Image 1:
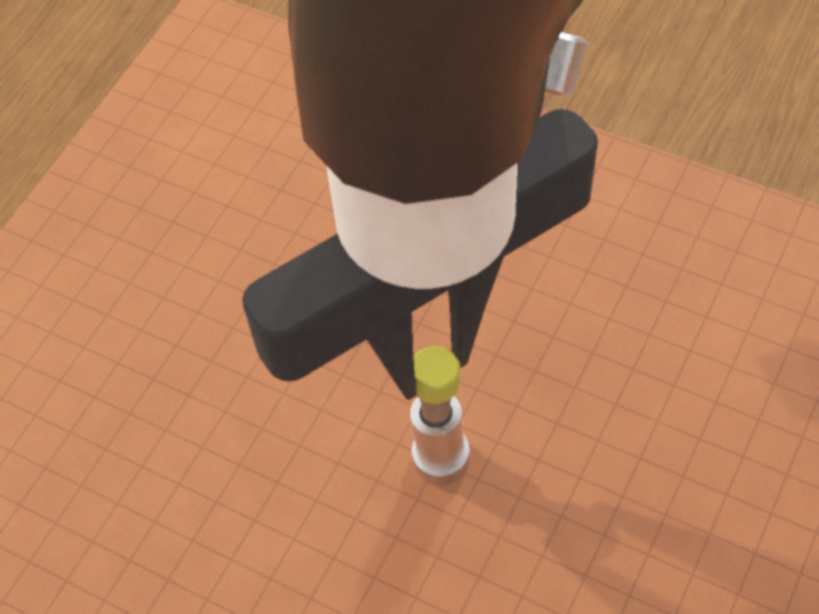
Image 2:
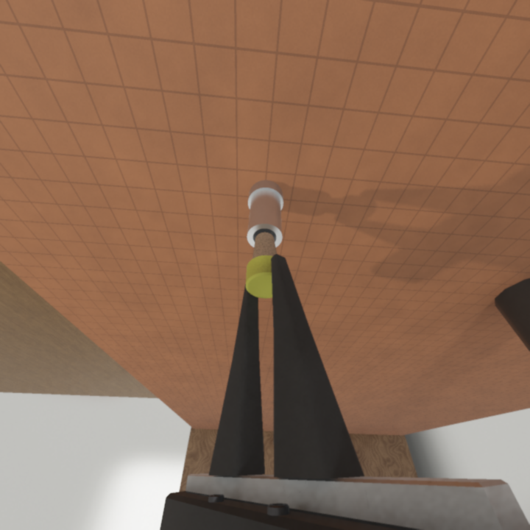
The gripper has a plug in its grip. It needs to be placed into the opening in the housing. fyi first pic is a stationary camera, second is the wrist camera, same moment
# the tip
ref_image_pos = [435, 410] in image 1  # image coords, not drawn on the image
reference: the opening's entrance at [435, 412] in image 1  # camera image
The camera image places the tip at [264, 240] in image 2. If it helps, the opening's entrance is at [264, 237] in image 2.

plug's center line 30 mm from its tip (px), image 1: [435, 376]
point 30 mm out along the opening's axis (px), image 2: [263, 273]
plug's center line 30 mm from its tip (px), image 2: [265, 275]
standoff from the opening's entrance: 0.0021 m
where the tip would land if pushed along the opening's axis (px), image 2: [264, 237]
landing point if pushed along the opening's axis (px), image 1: [435, 412]
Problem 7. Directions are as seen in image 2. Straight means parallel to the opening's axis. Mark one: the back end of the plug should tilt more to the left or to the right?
left
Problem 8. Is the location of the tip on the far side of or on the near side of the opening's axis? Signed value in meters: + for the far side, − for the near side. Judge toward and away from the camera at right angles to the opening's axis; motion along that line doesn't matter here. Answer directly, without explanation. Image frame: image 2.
0.0001
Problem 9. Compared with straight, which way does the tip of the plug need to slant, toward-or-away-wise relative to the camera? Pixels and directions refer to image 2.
Toward the camera
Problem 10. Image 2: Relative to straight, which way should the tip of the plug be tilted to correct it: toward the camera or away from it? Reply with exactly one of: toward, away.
toward
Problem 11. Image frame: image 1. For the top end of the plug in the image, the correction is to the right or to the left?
left
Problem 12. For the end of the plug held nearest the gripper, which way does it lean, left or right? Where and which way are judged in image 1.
right
